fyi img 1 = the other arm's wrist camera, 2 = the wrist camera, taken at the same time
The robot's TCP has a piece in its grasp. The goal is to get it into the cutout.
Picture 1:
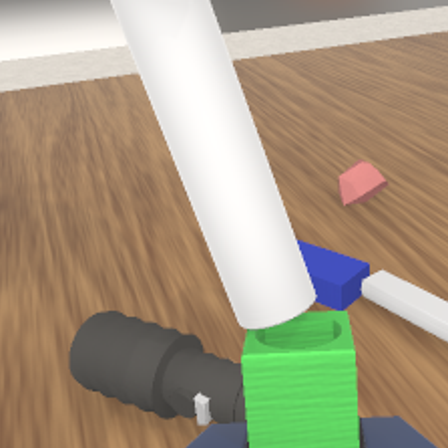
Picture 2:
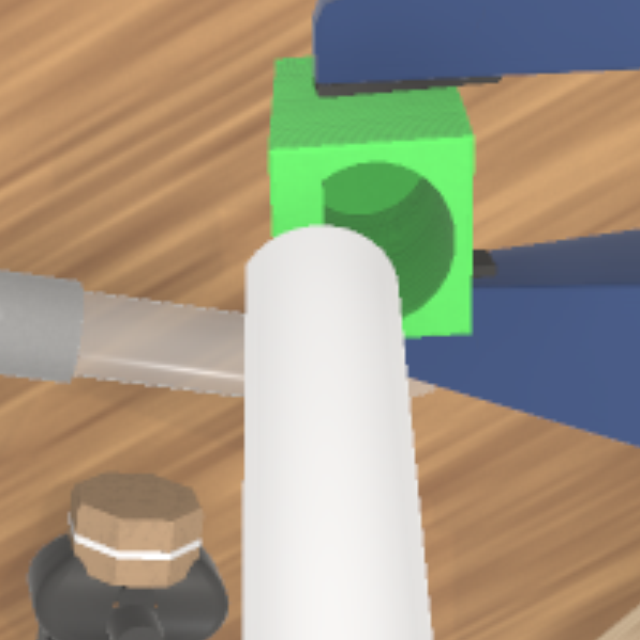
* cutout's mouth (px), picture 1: (298, 330)
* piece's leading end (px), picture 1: (277, 310)
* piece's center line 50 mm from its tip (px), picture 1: (170, 28)
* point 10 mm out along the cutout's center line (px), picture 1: (294, 274)
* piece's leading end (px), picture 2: (317, 294)
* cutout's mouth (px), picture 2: (372, 245)
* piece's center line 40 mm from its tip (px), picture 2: (330, 607)
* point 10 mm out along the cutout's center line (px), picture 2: (376, 281)
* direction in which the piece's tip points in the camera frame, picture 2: [0.03, -0.76, 0.65]
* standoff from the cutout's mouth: 2 mm
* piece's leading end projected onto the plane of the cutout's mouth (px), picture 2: (317, 287)
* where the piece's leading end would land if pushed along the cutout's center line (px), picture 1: (278, 320)
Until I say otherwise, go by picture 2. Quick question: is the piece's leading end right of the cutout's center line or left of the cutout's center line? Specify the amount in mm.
left, 5 mm
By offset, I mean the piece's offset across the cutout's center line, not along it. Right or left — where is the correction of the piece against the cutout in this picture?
Right
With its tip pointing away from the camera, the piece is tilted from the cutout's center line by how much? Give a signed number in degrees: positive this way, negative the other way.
-15.9
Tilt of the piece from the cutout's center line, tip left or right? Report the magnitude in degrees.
left, 0.1°
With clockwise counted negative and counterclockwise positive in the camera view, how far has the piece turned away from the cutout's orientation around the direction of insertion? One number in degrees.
+25.1°
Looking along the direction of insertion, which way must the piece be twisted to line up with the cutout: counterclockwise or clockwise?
clockwise
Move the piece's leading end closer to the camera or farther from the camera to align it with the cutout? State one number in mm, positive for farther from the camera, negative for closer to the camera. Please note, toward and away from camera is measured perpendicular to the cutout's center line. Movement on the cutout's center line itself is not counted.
-3
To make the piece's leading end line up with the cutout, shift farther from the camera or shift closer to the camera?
closer
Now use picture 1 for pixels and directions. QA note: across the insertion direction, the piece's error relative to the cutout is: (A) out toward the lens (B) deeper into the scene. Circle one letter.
B
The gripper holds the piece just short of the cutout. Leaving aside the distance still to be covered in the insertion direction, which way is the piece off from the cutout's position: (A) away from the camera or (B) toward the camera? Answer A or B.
A
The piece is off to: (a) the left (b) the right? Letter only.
a
